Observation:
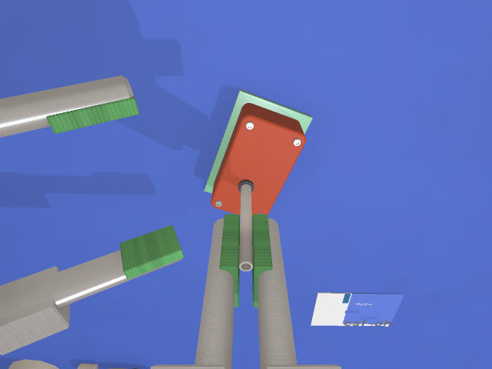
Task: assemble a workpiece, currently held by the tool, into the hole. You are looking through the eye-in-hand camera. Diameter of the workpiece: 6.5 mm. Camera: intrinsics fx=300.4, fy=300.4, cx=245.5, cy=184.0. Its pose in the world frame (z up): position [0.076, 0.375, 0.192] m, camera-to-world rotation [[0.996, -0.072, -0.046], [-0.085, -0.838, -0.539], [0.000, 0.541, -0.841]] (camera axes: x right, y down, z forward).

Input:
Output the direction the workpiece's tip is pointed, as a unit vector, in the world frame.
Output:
[0.00, 0.00, -1.00]

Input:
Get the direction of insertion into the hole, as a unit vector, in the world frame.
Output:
[0.00, 0.00, -1.00]

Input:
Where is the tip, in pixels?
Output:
(246, 188)

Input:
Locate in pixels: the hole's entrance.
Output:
(246, 187)

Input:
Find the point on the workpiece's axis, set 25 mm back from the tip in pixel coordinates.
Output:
(246, 212)

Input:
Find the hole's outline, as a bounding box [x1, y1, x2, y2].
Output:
[240, 183, 251, 192]

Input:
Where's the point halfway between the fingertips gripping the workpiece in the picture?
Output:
(245, 233)

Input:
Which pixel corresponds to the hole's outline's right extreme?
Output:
(251, 187)

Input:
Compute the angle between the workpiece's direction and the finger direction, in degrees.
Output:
0

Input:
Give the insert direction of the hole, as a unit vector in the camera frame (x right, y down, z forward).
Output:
[0.00, -0.54, 0.84]

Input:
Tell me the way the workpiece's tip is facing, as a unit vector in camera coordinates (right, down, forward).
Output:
[0.00, -0.54, 0.84]

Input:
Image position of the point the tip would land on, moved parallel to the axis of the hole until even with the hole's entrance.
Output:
(246, 187)

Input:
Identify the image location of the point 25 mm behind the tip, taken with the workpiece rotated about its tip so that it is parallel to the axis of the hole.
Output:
(246, 212)
